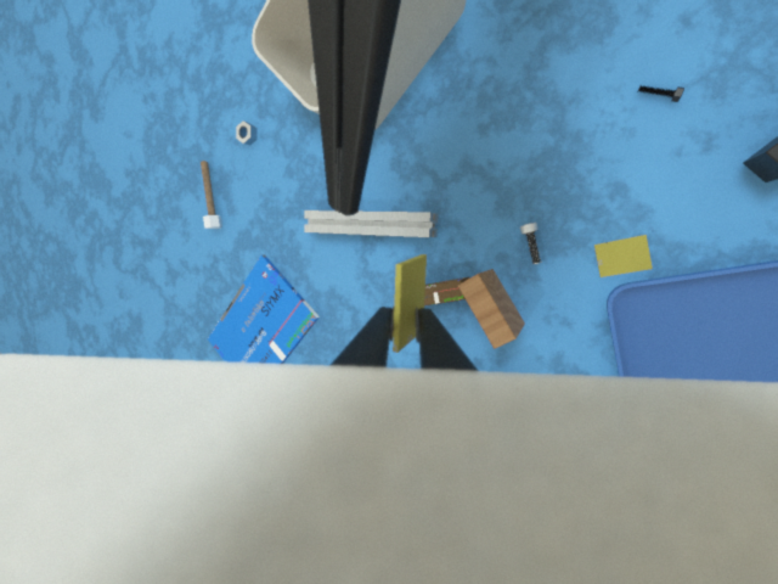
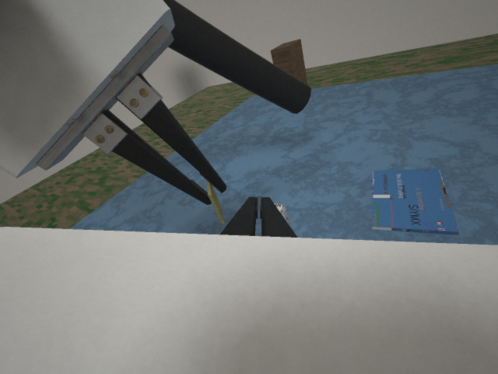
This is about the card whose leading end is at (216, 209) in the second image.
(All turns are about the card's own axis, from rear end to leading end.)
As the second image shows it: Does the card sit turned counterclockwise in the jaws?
no
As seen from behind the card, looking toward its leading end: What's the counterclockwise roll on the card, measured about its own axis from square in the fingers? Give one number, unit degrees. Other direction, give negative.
23
